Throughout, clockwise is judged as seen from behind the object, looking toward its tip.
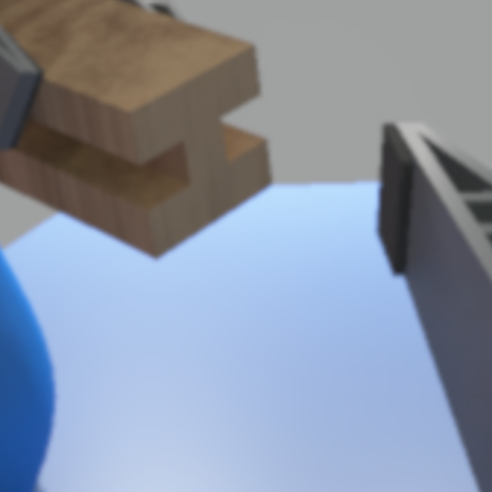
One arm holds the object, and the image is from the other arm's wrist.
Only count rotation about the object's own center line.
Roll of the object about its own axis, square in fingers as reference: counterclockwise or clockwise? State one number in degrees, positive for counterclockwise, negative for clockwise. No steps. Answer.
-25
